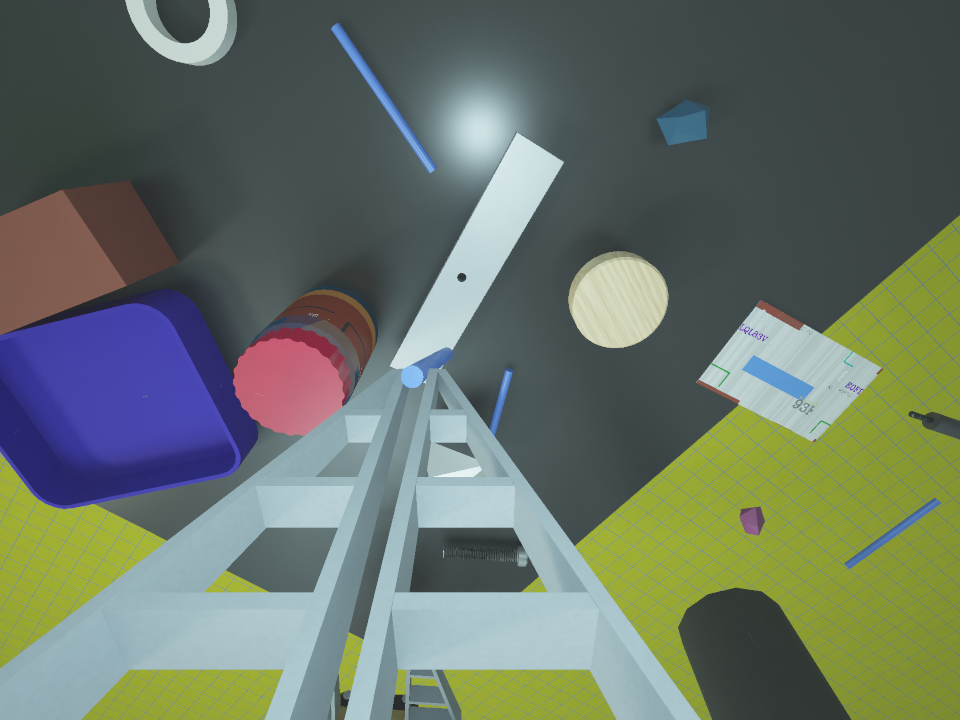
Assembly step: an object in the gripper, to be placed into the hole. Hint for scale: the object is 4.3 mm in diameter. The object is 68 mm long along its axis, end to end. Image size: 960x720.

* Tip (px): (446, 353)
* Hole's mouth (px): (461, 277)
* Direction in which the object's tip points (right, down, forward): [0.03, -0.08, 1.00]
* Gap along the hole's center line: 86.3 mm
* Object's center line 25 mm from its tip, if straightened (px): (441, 389)
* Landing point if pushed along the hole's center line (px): (457, 281)
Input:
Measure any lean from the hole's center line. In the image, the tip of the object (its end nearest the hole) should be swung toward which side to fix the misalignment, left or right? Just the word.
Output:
left
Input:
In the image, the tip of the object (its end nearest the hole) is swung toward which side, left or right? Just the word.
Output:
right
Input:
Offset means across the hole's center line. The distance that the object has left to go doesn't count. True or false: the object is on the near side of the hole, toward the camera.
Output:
False
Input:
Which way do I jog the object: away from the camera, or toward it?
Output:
toward
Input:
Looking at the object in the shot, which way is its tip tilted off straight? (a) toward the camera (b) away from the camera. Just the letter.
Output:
b
